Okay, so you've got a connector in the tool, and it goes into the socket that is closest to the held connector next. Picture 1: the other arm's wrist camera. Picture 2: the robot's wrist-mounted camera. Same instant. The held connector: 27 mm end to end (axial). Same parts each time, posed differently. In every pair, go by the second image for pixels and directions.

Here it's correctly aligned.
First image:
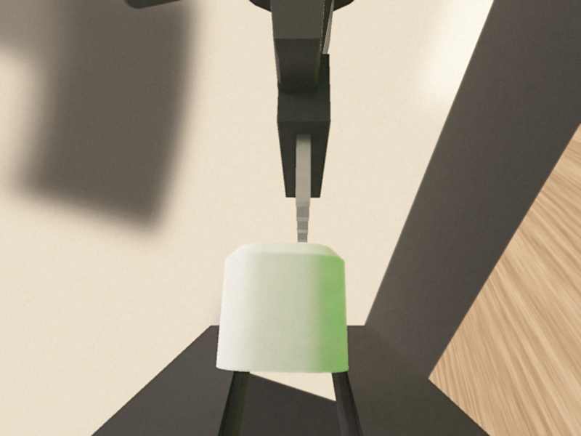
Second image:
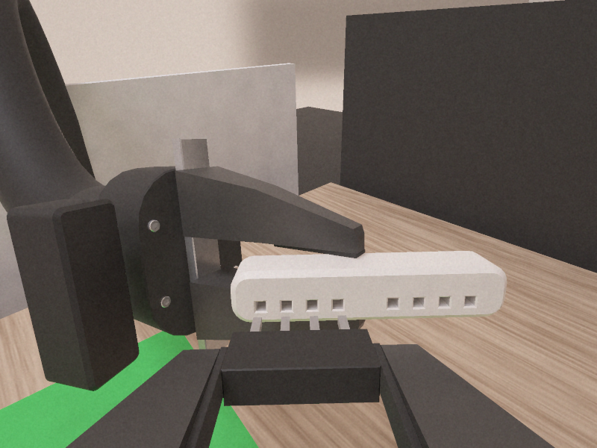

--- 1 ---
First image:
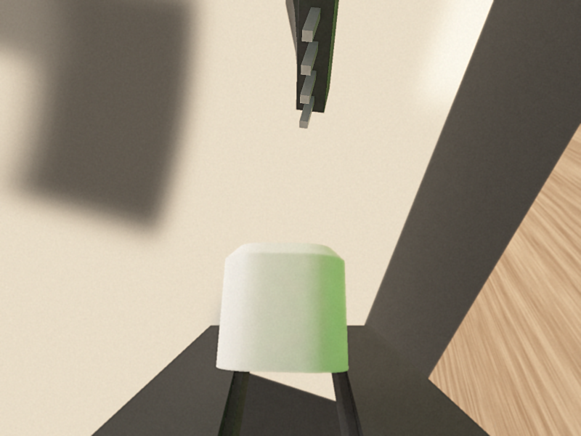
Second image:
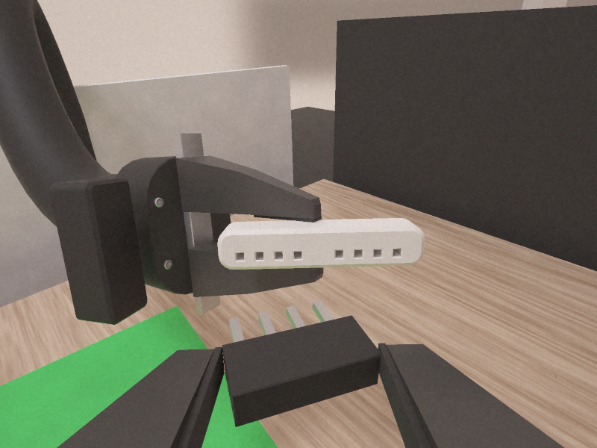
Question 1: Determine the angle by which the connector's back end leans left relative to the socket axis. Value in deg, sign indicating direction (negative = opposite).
-20
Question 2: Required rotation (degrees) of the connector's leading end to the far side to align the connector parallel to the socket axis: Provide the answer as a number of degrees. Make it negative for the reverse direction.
+6
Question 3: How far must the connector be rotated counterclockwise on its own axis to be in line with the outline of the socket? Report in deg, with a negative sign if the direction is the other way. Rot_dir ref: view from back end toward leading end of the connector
0

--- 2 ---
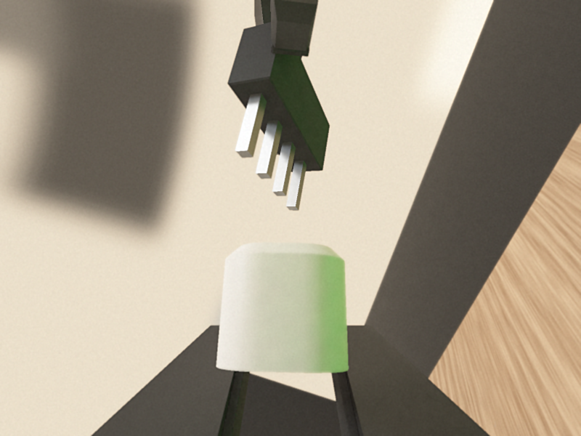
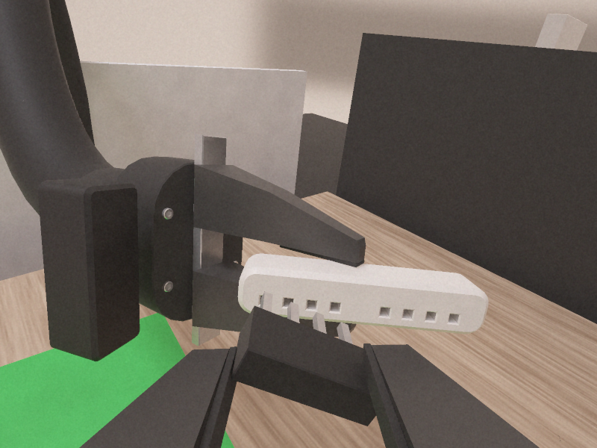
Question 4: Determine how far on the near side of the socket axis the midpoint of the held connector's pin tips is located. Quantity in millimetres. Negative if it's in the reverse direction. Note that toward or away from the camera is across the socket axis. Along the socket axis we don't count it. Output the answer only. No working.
+6
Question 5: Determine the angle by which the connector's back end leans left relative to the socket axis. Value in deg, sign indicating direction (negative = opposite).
-1
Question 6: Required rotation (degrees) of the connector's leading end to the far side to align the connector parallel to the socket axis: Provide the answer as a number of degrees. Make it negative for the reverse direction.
+9
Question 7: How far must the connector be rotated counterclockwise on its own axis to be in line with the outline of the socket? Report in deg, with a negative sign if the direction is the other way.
+20
